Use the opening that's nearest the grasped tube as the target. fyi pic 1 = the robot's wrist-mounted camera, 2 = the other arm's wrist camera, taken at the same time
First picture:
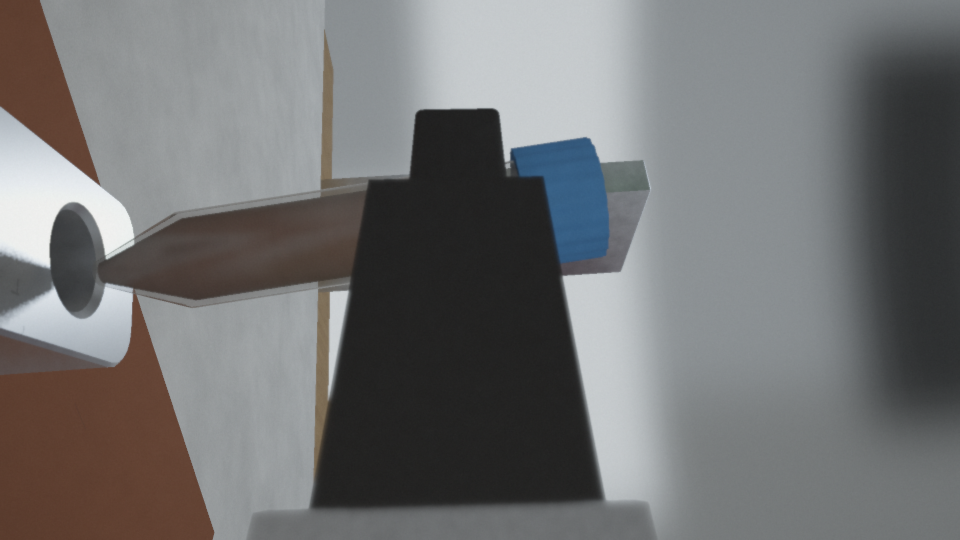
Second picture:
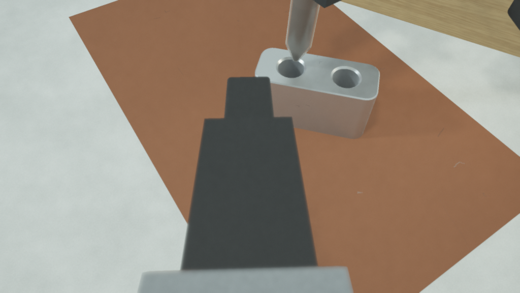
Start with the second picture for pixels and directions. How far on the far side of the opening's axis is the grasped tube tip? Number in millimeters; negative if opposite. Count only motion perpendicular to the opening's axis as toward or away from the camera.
3.3

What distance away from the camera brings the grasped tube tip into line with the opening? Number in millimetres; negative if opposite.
-3.3

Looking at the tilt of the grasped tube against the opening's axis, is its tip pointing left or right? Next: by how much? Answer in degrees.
left, 2 deg

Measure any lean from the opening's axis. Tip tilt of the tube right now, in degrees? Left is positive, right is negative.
+2°

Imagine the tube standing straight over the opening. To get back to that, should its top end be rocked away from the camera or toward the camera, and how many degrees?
Away from the camera, 5 degrees.
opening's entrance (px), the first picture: (80, 260)
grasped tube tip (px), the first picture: (98, 273)
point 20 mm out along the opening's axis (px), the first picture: (184, 253)
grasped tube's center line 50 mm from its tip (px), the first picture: (359, 233)
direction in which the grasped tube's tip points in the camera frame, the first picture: [-0.99, 0.15, -0.02]
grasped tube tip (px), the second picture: (295, 59)
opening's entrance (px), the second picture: (291, 67)
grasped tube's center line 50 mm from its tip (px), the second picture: (305, 5)
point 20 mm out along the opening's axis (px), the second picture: (293, 46)
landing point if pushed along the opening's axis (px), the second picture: (295, 64)
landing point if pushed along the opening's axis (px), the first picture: (72, 275)
